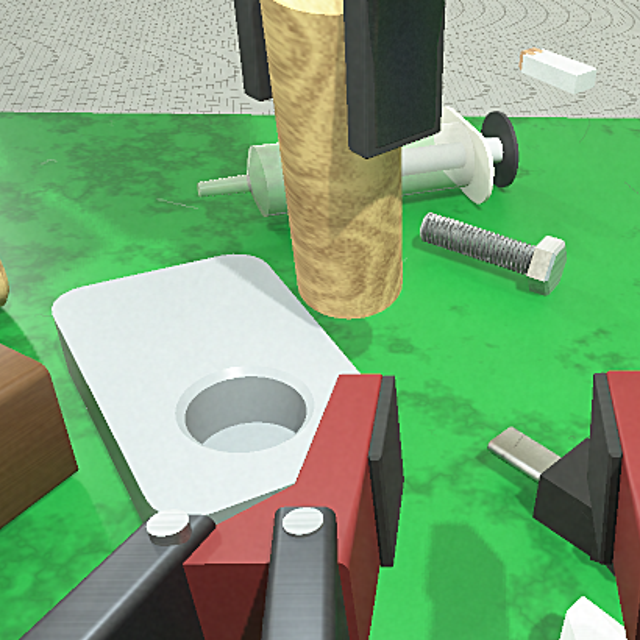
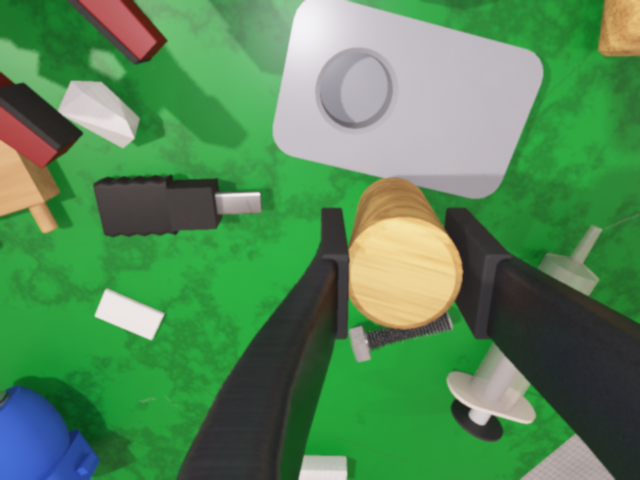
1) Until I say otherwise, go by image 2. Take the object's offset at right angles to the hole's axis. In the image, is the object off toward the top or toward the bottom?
Bottom

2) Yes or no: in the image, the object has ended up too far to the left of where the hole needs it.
No

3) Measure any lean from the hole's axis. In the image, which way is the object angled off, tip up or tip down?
Tip down

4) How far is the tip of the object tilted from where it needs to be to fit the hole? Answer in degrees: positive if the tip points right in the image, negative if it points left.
+6.9°
